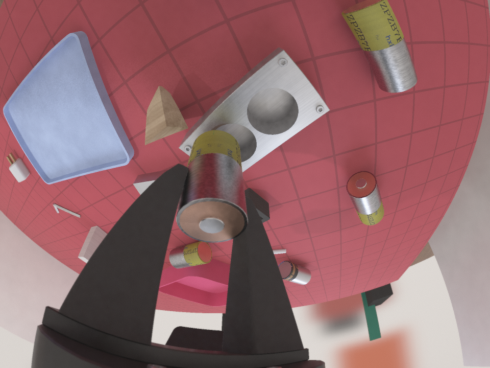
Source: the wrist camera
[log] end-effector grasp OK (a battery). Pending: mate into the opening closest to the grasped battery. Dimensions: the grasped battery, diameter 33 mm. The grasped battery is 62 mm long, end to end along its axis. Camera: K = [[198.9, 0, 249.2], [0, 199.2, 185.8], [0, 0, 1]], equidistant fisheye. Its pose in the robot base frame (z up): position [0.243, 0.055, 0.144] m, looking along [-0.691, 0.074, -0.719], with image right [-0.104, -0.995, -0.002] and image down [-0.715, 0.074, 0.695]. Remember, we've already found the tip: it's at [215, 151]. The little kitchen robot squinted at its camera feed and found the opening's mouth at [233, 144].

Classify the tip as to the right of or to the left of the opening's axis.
Left
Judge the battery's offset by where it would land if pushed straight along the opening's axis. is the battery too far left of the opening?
yes
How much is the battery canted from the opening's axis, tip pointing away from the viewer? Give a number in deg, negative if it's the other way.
3
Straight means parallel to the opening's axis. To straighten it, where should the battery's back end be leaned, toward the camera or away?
It should be leaned away from the camera.
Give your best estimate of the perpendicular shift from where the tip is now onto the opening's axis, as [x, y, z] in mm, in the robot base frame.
[-2.0, -11.0, 0.0]
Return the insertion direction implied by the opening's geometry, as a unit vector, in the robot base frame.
[0.00, 0.00, -1.00]
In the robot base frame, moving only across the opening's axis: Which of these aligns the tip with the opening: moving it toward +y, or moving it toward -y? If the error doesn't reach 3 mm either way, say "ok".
-y
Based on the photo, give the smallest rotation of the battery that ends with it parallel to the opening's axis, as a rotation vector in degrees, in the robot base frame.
[-6, -1, 0]
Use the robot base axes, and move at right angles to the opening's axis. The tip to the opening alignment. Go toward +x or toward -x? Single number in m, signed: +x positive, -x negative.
-0.0020
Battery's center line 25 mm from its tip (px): [214, 174]
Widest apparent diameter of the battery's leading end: 48 px
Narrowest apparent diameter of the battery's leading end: 40 px
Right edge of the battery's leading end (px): [239, 154]
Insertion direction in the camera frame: [0.00, -0.70, 0.72]
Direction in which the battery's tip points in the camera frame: [-0.10, -0.67, 0.74]
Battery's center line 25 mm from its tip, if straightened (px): [210, 175]
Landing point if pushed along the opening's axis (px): [217, 144]
